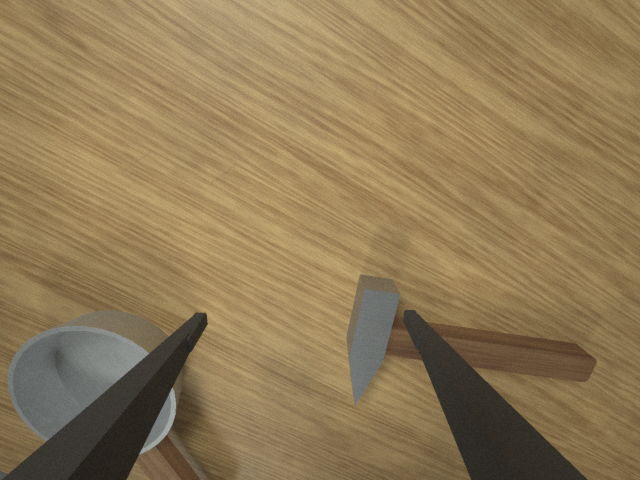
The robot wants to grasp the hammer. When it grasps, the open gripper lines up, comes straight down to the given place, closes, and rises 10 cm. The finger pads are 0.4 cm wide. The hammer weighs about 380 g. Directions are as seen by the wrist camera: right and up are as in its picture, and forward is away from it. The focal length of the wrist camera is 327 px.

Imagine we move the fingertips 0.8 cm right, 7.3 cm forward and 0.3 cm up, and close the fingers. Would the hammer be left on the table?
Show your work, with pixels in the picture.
Open fingertips: (254, 288) and (388, 287)
Their height above the table: 1.1 cm
Way in: a finger hits the hammer at (393, 292).
Answer: Yes.

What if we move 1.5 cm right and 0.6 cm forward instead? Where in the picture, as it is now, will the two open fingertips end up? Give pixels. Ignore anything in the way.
(241, 315) and (430, 313)

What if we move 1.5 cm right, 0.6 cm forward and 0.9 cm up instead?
(241, 297) and (429, 295)

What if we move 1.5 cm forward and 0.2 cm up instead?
(217, 308) and (396, 306)
